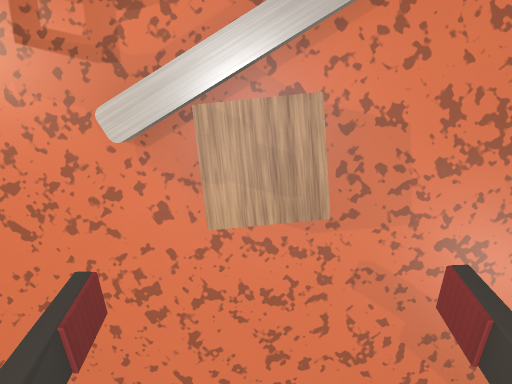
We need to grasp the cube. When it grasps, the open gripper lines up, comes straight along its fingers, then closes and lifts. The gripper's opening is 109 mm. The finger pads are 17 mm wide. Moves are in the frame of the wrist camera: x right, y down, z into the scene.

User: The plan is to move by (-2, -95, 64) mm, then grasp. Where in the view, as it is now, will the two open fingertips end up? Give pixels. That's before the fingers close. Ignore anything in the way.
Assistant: (152, 65) and (372, 61)

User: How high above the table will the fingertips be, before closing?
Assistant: 34 mm

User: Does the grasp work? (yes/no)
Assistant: no

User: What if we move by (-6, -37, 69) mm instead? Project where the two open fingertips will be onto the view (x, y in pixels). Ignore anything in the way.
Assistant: (148, 184) and (361, 180)

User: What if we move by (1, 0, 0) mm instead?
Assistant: (107, 292) and (444, 286)

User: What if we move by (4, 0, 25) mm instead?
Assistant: (139, 274) and (417, 269)

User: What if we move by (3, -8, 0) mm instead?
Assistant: (112, 267) and (449, 261)

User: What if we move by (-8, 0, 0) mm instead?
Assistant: (77, 292) and (414, 286)

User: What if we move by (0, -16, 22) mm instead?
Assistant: (127, 234) and (411, 229)
